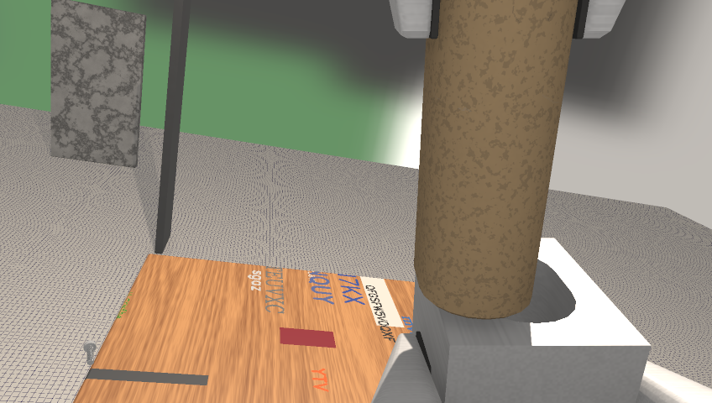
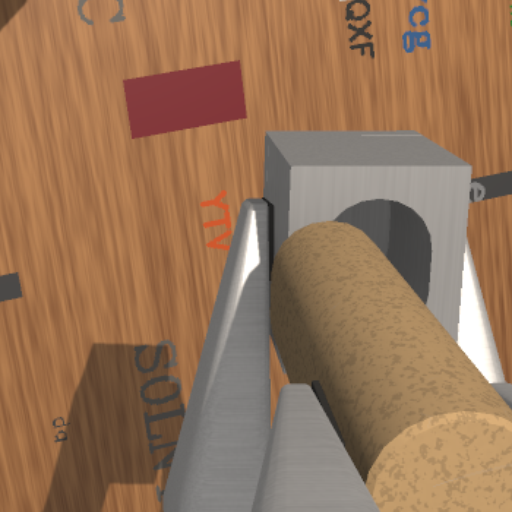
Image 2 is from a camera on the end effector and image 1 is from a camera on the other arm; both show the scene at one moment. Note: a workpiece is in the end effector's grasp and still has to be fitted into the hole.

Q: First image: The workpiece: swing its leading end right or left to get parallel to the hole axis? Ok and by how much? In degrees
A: 0°
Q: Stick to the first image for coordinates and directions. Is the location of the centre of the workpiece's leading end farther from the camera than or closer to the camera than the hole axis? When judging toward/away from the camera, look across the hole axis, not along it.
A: closer
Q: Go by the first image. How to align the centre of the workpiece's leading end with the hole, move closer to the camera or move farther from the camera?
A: farther
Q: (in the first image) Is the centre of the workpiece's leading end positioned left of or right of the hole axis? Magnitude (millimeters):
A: left, 7.4 mm
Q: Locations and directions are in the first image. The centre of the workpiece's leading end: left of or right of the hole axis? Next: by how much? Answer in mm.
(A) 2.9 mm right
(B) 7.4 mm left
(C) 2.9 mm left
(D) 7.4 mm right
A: B
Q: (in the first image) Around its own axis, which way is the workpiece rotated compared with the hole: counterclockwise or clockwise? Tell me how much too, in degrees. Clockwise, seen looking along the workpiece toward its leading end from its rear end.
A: 0°
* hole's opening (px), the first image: (512, 281)
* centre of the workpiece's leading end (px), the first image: (468, 279)
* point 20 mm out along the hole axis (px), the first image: (526, 176)
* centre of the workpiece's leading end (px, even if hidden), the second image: (325, 293)
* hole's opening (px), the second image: (375, 272)
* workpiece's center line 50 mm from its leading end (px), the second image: (418, 463)
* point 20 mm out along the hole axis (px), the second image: (411, 321)
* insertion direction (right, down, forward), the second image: [-0.01, -0.22, 0.97]
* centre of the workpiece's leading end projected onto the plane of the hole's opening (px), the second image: (322, 288)
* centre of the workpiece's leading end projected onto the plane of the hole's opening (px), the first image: (467, 289)
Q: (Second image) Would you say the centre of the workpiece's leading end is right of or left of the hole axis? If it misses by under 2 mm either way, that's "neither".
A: left
